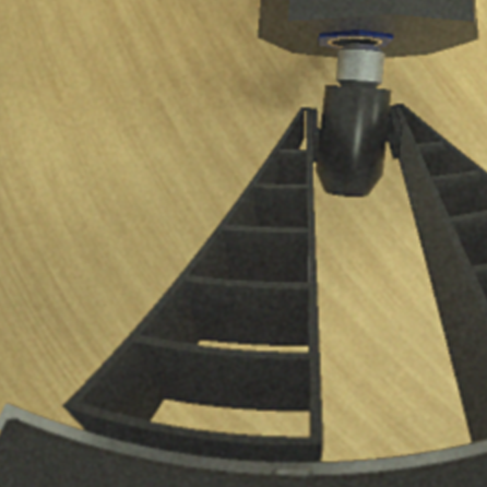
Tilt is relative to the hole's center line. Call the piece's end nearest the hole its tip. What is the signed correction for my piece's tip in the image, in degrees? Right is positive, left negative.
-4.4°

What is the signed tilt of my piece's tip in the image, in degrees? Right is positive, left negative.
4.4°

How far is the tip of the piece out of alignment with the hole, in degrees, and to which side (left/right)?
4.4 degrees, right

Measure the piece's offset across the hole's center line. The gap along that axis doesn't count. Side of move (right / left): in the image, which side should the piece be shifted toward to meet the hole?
Left

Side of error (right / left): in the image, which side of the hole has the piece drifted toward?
Right
